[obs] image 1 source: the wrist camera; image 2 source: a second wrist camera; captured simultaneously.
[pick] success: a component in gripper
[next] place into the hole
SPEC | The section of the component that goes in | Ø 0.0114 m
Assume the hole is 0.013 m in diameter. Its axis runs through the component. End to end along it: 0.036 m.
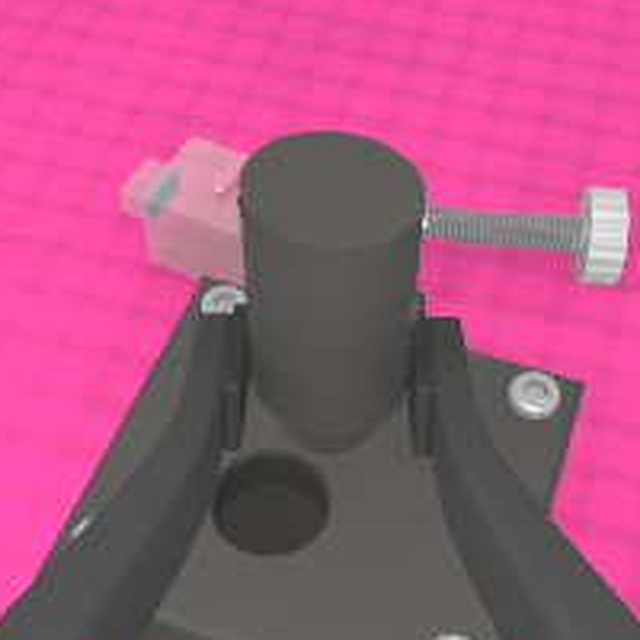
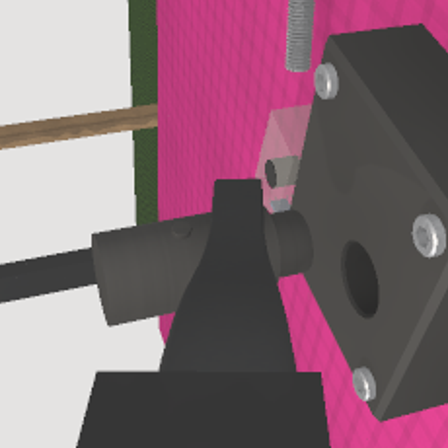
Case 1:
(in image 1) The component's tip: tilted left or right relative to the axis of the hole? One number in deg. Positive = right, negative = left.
0
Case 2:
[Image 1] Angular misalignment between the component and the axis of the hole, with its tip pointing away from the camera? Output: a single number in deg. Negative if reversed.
0
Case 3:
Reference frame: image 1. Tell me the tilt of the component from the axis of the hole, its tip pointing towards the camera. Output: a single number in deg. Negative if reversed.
0
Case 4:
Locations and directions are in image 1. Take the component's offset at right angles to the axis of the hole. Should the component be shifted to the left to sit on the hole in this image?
Yes
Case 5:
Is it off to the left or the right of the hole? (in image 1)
right
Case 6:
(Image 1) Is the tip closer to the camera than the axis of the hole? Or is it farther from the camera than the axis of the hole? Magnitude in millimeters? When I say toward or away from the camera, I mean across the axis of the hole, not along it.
farther, 6.0 mm
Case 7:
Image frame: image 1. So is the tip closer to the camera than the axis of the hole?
no
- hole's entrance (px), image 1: [270, 500]
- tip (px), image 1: [327, 413]
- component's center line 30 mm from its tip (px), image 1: [331, 230]
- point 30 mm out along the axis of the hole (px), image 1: [262, 339]
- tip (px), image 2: [300, 240]
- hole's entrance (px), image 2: [359, 279]
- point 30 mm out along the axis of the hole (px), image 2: [197, 314]
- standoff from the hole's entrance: 8.8 mm
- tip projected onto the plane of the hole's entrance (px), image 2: [345, 231]
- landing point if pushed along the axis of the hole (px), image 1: [326, 456]
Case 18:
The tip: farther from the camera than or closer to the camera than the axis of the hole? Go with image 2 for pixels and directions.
farther
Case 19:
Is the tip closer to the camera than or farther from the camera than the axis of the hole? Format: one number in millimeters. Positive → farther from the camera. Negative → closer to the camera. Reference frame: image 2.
1.4
